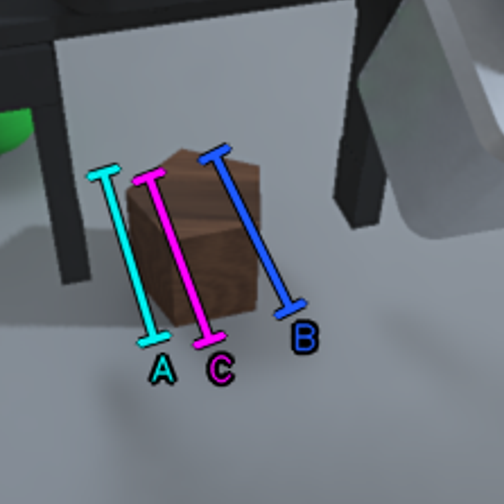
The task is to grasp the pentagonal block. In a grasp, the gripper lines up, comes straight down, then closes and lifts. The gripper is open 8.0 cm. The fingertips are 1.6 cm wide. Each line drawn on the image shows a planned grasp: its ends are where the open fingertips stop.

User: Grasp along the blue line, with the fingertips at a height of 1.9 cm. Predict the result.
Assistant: It's held firmly, and lifts cleanly.
